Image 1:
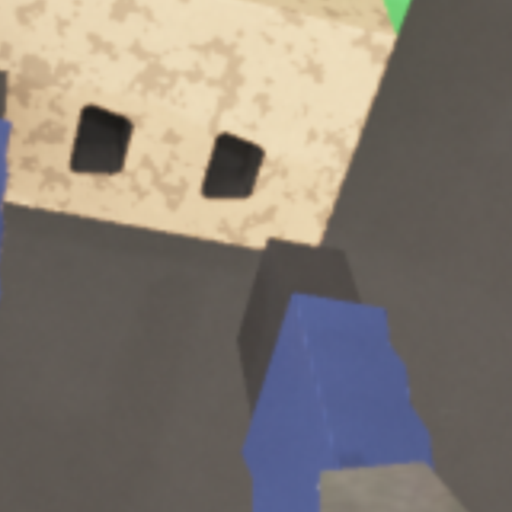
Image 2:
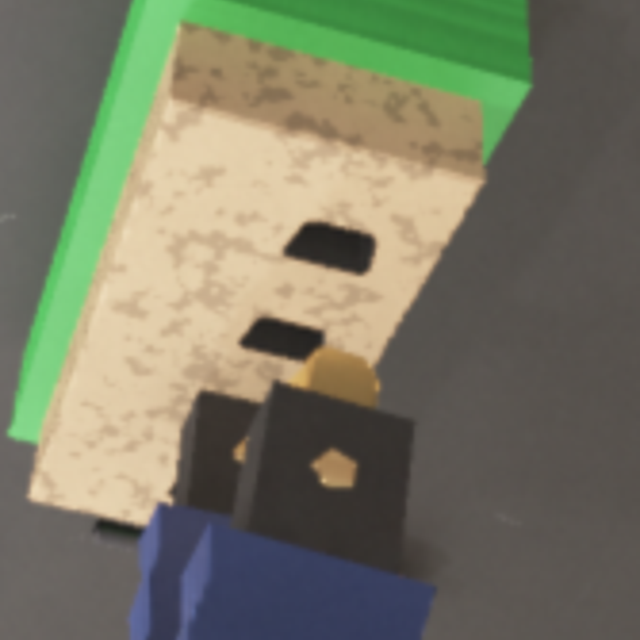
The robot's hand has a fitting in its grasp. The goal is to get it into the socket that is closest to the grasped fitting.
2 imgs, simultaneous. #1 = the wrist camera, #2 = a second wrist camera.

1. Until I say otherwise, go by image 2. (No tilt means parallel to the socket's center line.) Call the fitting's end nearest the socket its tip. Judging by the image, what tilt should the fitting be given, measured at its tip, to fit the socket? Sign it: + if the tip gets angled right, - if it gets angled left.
-5°
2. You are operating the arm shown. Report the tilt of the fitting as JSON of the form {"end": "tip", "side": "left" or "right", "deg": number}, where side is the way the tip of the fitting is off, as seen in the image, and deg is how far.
{"end": "tip", "side": "right", "deg": 5}
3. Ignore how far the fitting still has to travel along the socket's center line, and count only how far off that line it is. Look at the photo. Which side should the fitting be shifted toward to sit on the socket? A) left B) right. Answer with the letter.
A
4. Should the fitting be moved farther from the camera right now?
Yes
